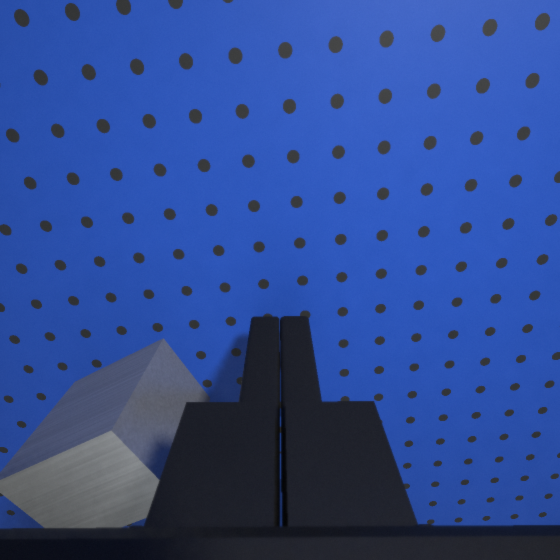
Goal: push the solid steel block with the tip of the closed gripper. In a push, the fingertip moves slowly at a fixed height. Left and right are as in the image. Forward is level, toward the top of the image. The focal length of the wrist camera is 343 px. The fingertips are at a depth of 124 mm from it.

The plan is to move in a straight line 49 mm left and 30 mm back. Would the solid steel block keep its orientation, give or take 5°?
Yes
